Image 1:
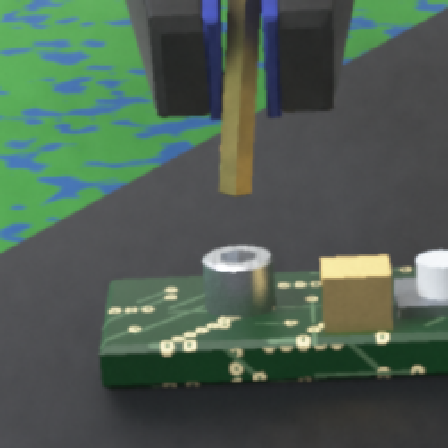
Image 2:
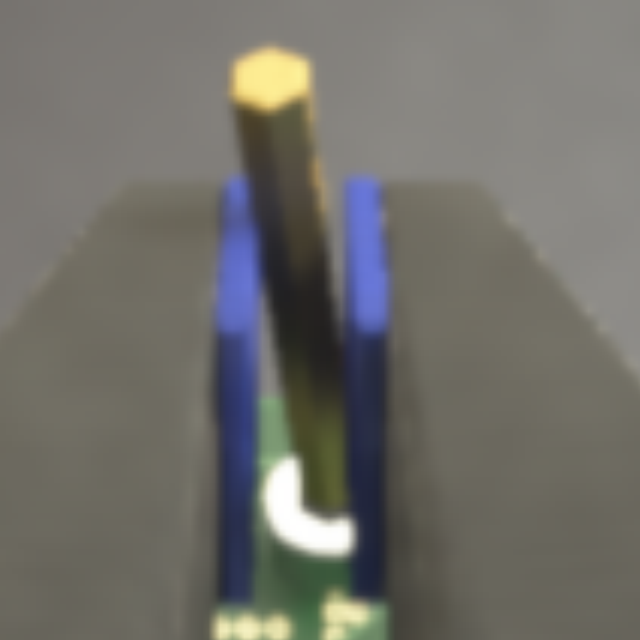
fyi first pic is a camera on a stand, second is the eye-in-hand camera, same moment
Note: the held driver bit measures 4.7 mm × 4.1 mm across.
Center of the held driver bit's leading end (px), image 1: (234, 190)
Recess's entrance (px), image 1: (238, 256)
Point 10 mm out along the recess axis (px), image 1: (234, 179)
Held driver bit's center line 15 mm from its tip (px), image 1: (240, 77)
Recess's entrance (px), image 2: (327, 497)
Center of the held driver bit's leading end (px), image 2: (329, 485)
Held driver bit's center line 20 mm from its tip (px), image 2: (300, 292)
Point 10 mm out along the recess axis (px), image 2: (329, 423)
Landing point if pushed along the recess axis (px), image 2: (328, 539)
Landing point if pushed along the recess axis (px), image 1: (237, 247)

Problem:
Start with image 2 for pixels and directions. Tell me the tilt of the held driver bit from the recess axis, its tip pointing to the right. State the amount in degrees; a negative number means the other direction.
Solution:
+6

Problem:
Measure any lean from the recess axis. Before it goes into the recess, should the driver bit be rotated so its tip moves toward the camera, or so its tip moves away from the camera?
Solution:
It should be rotated so its tip moves away from the camera.

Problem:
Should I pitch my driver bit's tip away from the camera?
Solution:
Yes.

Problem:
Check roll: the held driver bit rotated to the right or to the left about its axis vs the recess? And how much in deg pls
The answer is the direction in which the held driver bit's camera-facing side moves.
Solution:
0°

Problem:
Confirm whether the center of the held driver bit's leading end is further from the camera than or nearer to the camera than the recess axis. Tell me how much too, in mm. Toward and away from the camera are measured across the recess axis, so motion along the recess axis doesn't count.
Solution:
3.5 mm nearer
